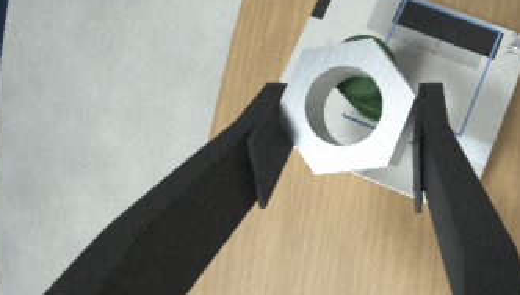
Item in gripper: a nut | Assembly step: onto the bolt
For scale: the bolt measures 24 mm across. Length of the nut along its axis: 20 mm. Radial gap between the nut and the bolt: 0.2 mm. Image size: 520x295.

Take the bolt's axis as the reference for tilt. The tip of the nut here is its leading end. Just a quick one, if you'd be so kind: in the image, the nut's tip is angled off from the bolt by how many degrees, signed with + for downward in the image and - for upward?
-6°
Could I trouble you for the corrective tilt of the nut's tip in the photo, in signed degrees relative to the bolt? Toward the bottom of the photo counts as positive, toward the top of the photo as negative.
+6°
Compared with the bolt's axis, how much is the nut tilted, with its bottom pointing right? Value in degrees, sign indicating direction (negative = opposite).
4
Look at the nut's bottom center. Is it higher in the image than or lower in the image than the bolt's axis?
Lower
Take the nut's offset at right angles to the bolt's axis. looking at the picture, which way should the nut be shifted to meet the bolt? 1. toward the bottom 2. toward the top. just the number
2
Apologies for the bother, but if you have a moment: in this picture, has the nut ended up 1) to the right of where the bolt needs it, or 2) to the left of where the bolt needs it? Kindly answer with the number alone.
1
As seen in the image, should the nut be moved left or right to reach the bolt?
Left
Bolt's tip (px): (361, 65)
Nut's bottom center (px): (359, 112)
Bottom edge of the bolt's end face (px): (359, 95)
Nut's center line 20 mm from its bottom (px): (343, 106)
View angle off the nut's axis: 15°
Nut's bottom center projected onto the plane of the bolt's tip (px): (362, 115)
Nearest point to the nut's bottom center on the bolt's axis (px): (358, 60)
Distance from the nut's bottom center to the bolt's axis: 18 mm
